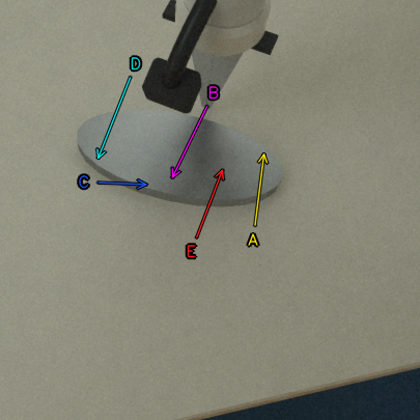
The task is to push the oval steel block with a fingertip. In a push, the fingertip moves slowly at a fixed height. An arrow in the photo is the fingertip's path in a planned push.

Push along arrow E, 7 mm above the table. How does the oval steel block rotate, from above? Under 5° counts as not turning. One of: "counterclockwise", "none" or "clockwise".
counterclockwise
